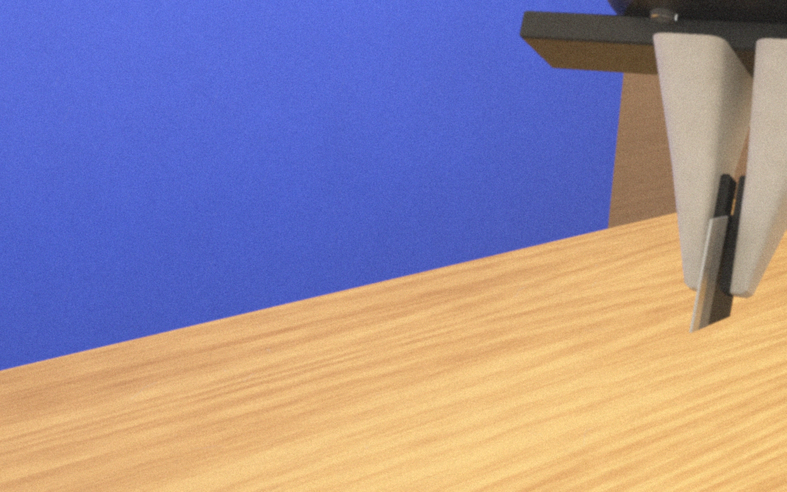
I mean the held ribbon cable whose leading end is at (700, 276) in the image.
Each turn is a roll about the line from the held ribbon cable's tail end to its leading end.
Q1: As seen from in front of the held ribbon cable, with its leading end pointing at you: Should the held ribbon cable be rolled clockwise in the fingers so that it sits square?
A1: no
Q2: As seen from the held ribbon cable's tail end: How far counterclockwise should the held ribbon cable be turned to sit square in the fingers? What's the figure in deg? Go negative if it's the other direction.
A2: -5
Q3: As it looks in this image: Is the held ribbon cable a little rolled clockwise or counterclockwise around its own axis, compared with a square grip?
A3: clockwise
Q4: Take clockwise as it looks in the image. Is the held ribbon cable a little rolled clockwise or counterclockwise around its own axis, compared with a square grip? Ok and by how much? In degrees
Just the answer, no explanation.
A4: 5 deg clockwise
